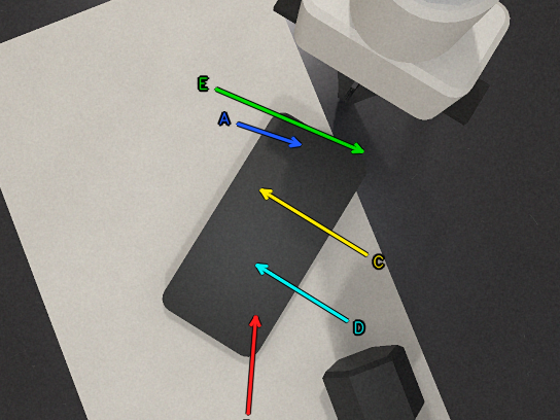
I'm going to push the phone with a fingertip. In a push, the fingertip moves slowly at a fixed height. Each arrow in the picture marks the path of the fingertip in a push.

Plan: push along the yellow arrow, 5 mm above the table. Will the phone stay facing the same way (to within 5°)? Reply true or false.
false

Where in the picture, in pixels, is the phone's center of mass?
(265, 233)

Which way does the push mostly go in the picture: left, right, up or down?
left
